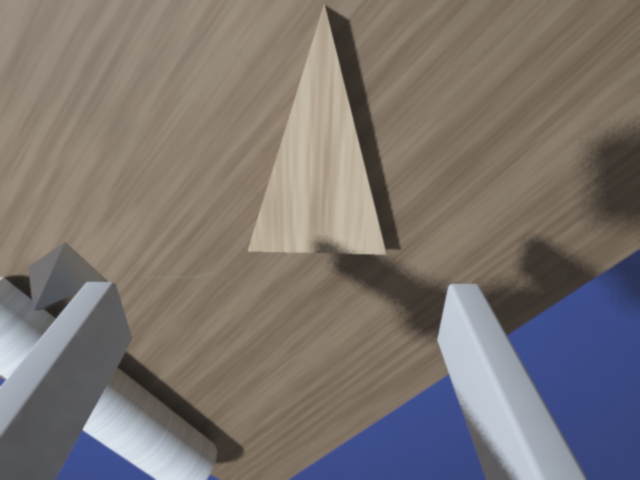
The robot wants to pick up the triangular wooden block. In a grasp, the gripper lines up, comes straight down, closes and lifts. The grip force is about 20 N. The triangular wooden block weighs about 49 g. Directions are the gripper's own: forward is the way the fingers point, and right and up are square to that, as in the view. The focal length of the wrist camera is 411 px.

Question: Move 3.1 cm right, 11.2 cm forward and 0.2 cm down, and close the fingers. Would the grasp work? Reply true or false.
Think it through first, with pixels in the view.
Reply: Open fingertips: [267, 180] and [446, 181]
Their height above the table: 0.3 cm
Way in: a finger hits the triangular wooden block at [263, 210].
Answer: false

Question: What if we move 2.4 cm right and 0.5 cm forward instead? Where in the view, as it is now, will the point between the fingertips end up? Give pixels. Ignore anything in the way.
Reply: [361, 303]

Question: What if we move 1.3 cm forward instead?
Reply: [286, 288]

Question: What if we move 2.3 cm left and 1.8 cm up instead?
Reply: [202, 264]

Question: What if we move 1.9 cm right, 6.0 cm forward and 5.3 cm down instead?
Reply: [334, 315]
